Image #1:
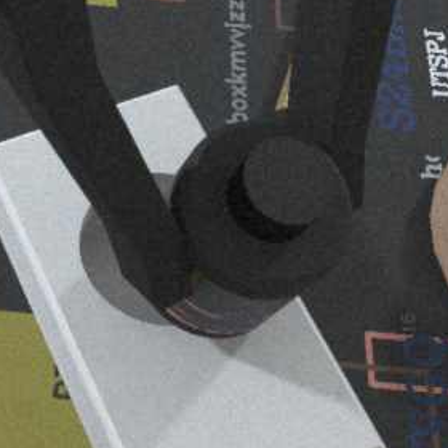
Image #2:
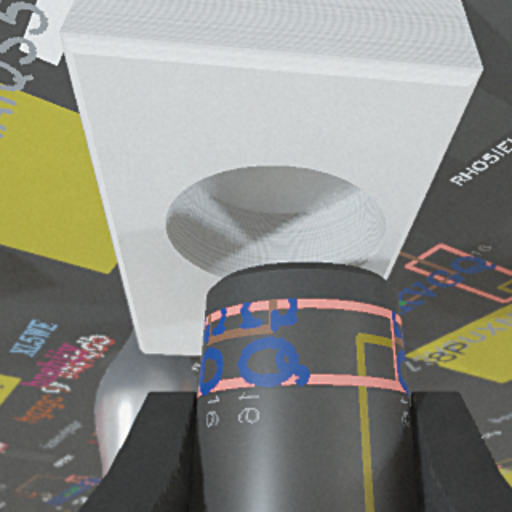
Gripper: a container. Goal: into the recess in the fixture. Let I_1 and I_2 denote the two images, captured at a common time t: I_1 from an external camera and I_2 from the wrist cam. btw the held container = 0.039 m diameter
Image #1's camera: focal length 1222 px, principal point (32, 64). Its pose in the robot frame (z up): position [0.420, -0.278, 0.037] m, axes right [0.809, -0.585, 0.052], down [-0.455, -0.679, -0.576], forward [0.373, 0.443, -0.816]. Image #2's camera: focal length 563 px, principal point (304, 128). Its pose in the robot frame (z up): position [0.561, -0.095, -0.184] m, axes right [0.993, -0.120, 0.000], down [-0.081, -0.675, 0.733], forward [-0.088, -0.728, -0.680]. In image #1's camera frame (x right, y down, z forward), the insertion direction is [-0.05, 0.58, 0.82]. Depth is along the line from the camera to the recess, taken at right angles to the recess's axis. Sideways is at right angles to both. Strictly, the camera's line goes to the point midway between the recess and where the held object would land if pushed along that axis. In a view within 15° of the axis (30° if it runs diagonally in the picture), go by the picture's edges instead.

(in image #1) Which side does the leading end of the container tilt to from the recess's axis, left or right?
left

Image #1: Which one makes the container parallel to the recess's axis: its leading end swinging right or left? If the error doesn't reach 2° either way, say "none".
right

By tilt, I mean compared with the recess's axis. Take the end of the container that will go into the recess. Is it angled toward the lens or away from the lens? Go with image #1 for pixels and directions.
Away from the lens

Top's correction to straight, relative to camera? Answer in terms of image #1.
7° away from the camera.

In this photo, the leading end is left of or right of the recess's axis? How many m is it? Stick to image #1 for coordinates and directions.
0.012 m right

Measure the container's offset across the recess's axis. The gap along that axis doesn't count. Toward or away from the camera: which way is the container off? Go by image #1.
Toward the camera

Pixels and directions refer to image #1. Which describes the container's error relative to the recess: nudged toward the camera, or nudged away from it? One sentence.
It's nudged toward the camera.
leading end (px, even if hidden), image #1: (208, 262)
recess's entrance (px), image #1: (163, 246)
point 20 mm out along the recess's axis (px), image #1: (174, 209)
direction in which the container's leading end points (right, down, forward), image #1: [-0.15, 0.43, 0.89]
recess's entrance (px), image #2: (276, 234)
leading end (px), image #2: (302, 289)
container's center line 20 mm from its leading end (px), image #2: (303, 395)
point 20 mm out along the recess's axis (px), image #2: (272, 333)
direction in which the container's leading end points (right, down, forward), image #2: [-0.01, -0.85, 0.53]
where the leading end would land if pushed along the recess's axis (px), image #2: (302, 263)
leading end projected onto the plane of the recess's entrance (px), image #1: (204, 273)

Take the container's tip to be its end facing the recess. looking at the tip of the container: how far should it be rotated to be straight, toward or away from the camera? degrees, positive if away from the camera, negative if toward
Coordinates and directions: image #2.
+11°

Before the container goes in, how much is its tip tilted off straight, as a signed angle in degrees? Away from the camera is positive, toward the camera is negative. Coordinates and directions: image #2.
-11°
